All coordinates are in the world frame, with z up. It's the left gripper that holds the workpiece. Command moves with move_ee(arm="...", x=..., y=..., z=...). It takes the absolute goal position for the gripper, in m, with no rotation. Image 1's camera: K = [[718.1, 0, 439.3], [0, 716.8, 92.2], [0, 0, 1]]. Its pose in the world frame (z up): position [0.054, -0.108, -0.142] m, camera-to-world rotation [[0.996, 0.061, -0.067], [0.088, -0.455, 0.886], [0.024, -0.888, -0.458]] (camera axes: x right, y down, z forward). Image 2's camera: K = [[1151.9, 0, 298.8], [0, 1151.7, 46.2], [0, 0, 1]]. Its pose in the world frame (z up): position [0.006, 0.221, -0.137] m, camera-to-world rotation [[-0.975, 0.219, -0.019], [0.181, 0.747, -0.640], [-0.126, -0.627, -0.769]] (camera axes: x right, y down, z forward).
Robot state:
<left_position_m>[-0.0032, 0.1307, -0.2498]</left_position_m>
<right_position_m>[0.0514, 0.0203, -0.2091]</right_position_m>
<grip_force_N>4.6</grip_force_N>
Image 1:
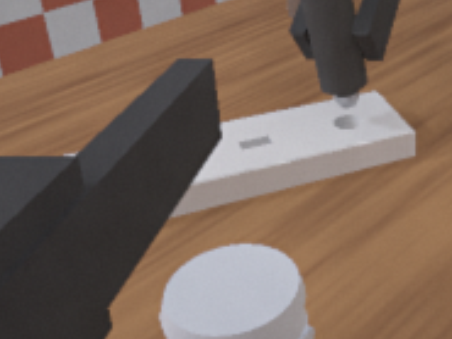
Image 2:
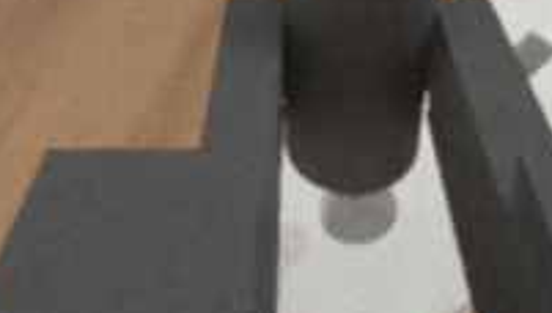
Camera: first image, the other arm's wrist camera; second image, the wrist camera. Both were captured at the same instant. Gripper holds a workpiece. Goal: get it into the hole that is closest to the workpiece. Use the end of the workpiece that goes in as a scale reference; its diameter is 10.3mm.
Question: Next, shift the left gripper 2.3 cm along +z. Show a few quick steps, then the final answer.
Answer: Now at [-0.0032, 0.1307, -0.2498]
Move by [0.0000, 0.0000, 0.0230]
x: -0.0032 + 0.0000 = -0.0032
y: 0.1307 + 0.0000 = 0.1307
z: -0.2498 + 0.0230 = -0.2268
Final answer: move_ee(arm="left", x=-0.0032, y=0.1307, z=-0.2268)
